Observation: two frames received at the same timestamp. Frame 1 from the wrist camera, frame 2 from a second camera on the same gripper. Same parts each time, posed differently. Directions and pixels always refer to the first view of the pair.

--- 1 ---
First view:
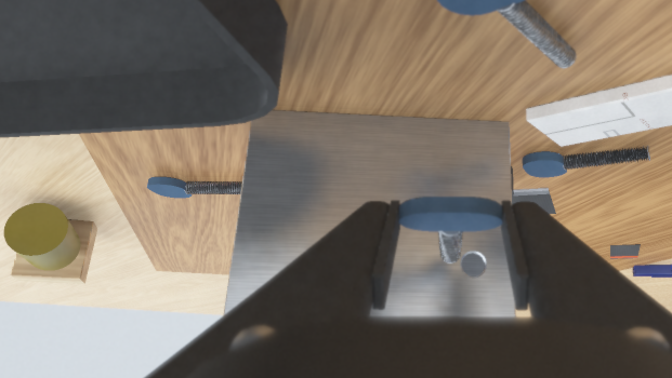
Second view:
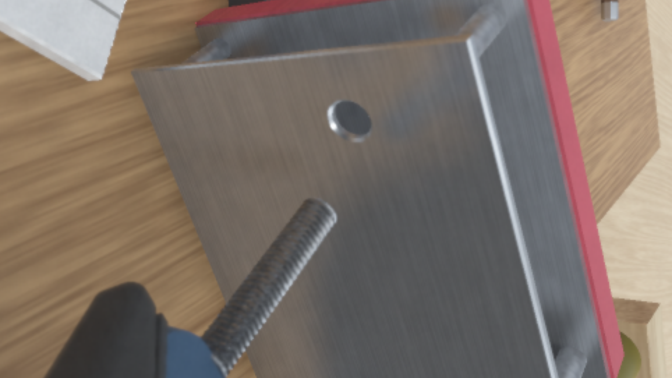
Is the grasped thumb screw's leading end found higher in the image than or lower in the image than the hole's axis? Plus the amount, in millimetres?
Higher, 0.8 mm

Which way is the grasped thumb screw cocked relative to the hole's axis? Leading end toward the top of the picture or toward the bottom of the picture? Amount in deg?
Down, 2°
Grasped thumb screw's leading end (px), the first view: (450, 253)
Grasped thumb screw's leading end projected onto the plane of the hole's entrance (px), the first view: (445, 261)
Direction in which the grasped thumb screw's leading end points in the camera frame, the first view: [0.00, 0.40, 0.91]
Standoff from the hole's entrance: 13.8 mm

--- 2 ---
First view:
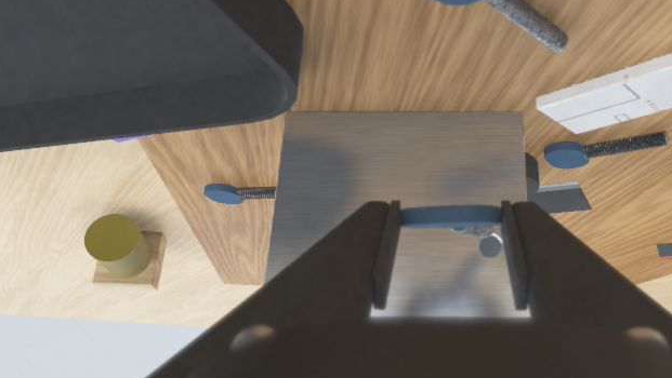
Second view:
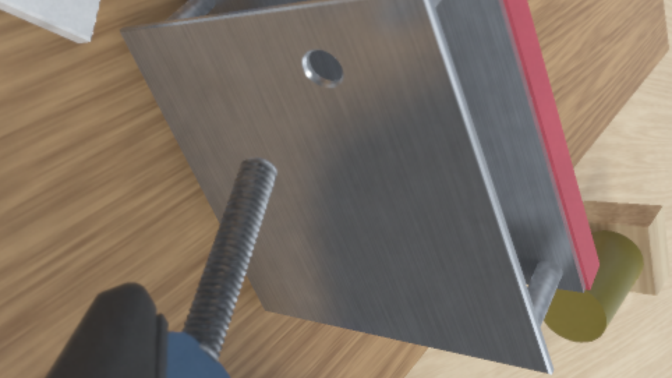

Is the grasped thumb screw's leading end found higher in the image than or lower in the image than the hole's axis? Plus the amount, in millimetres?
Lower, 0.4 mm

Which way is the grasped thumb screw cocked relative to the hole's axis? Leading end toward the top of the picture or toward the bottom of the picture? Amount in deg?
Up, 11°
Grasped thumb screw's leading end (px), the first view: (484, 227)
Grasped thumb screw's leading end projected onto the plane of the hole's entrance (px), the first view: (480, 246)
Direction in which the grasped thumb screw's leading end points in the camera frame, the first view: [0.24, 0.21, 0.95]
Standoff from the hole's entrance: 24.0 mm

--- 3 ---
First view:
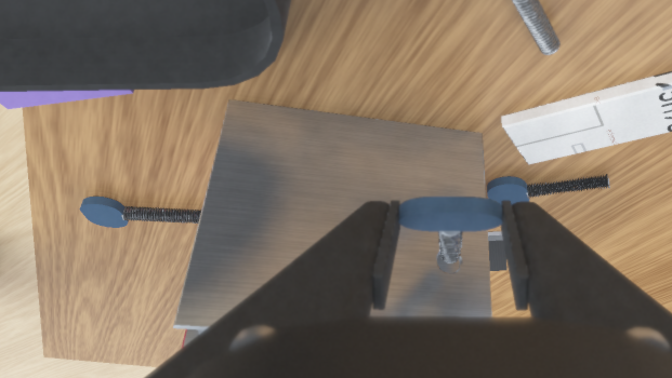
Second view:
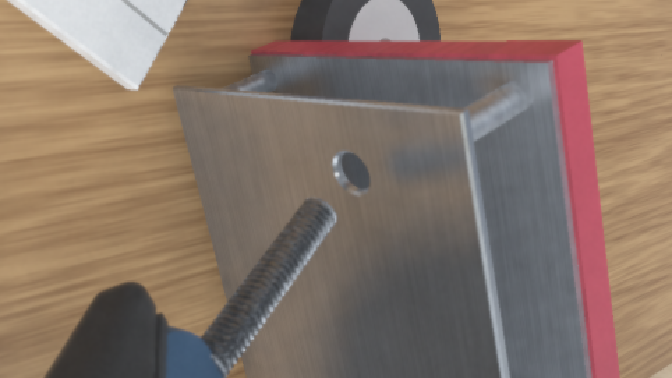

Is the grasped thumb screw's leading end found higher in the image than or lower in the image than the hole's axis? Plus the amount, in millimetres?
Lower, 1.6 mm

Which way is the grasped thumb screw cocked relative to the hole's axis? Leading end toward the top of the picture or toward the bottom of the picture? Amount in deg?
Up, 10°
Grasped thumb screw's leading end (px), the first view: (450, 253)
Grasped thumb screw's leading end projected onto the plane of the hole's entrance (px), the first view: (442, 265)
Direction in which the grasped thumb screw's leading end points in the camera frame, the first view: [0.00, 0.40, 0.91]
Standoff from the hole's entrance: 9.7 mm

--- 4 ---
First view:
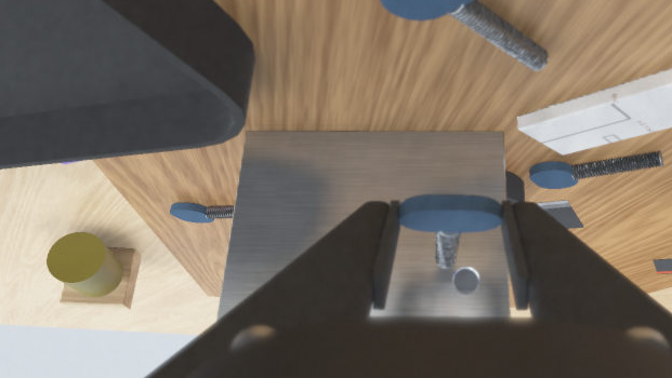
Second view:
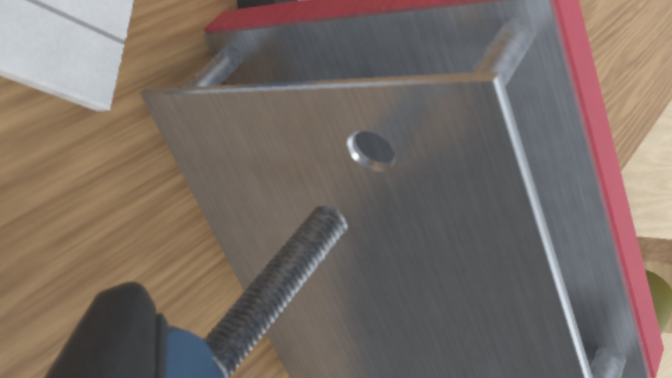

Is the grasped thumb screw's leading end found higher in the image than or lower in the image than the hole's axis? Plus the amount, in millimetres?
Higher, 4.4 mm

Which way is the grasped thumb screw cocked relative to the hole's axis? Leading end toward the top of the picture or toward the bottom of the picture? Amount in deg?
Down, 2°
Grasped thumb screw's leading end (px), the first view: (445, 258)
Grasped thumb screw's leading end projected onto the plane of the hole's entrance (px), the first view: (445, 265)
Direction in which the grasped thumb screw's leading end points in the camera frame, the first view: [-0.03, 0.44, 0.90]
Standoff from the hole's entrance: 9.9 mm

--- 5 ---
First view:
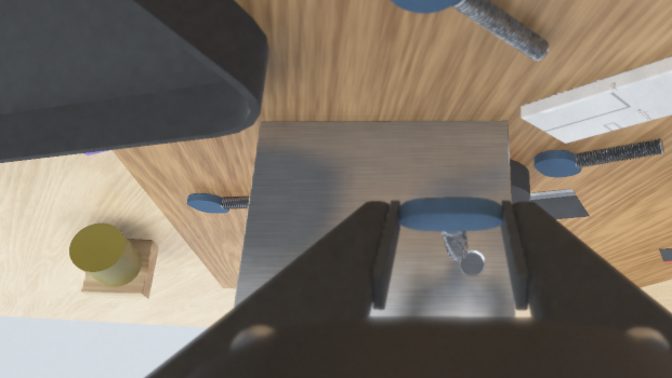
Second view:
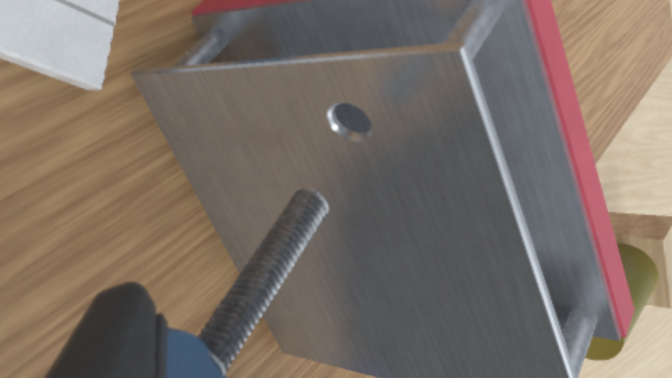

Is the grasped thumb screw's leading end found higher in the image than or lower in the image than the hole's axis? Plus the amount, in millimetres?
Higher, 0.8 mm

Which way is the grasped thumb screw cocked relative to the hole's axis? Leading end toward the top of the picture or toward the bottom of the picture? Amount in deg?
Up, 1°
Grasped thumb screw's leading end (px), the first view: (457, 250)
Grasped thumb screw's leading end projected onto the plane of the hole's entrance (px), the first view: (458, 260)
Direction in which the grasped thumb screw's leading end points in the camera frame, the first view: [0.05, 0.39, 0.92]
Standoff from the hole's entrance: 15.0 mm

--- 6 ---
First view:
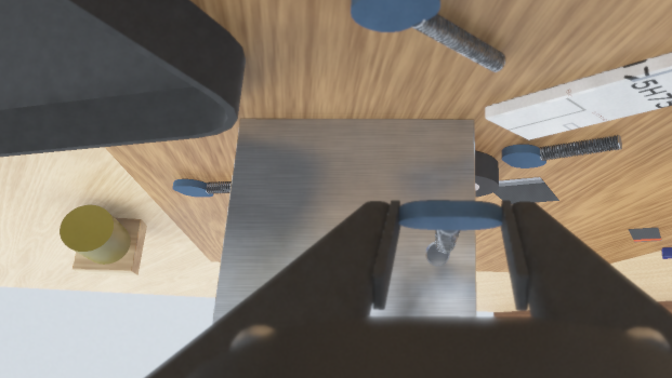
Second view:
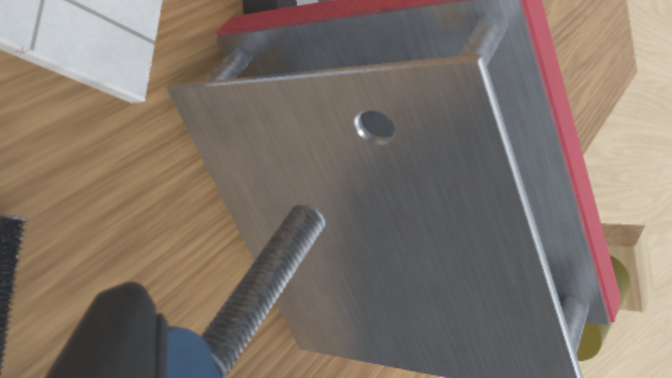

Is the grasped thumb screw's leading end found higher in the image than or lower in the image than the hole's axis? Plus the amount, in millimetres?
Lower, 1.2 mm

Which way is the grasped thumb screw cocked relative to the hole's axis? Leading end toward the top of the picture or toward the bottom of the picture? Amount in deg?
Up, 1°
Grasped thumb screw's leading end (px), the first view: (445, 242)
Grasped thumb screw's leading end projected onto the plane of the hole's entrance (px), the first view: (445, 257)
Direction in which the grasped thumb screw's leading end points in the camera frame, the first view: [-0.04, 0.33, 0.94]
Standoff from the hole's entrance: 28.5 mm
